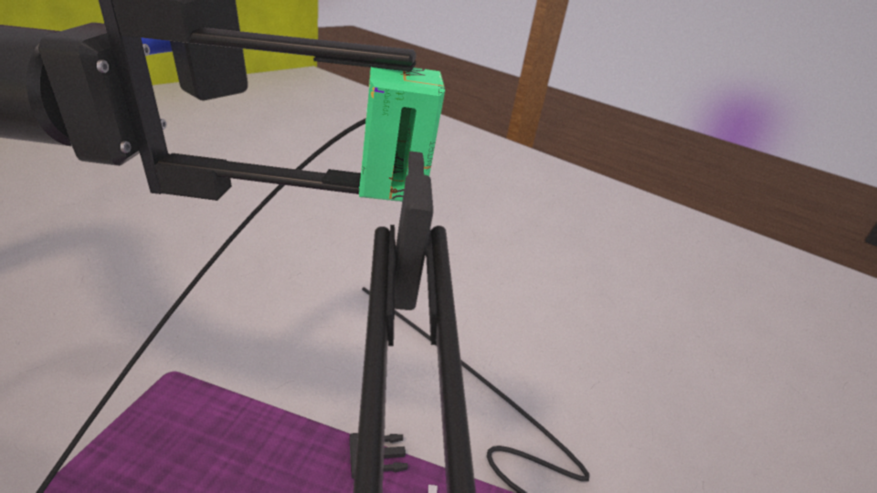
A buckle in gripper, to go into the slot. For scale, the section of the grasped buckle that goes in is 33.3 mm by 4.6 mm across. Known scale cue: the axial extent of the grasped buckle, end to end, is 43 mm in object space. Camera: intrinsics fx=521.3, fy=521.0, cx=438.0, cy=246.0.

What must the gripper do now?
Shift the buckle 1.6 mm to the left and 3.2 mm nearer to the camera. Then slide it straight in.

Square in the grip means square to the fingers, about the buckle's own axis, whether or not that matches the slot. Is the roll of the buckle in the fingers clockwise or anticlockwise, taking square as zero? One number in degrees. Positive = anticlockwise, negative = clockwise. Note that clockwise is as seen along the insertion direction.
-8.5

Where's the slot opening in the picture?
(403, 149)

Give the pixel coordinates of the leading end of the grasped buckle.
(410, 190)

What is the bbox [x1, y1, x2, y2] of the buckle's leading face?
[398, 150, 423, 227]

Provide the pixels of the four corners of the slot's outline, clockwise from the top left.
(401, 106), (416, 108), (404, 189), (390, 187)

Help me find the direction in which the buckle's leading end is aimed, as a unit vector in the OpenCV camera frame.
[-0.05, -0.56, 0.82]

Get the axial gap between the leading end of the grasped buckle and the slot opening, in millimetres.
26.9

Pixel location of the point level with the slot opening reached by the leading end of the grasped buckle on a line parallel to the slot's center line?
(407, 157)
